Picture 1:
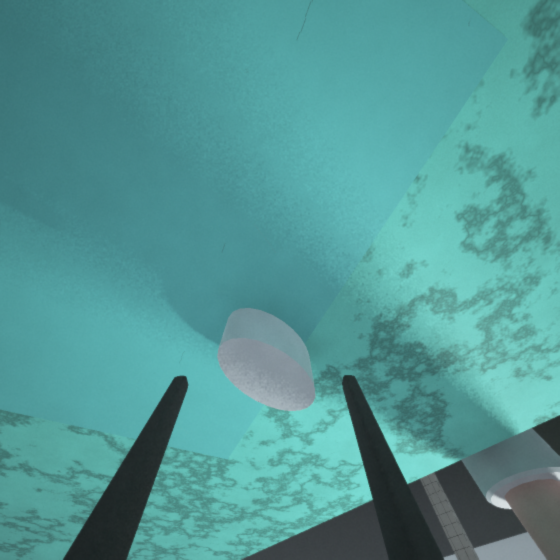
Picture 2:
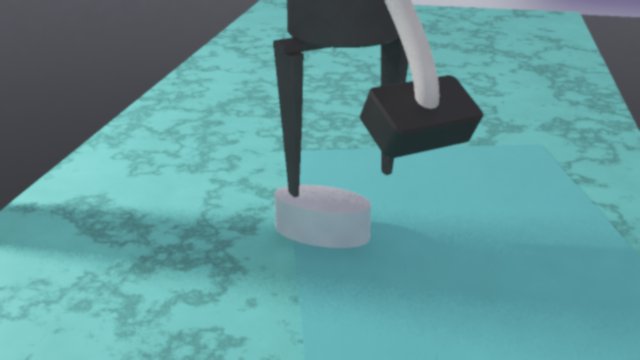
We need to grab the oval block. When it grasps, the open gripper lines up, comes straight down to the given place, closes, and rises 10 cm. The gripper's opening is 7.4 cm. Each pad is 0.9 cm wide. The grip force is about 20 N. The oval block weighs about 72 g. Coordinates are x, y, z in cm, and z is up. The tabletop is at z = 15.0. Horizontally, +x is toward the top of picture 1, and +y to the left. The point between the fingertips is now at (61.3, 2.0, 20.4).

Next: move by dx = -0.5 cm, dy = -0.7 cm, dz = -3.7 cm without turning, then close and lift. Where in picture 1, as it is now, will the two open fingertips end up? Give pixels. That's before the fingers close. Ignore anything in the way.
(220, 336) and (336, 336)

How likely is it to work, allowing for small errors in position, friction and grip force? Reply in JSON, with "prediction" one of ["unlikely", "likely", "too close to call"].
{"prediction": "too close to call"}
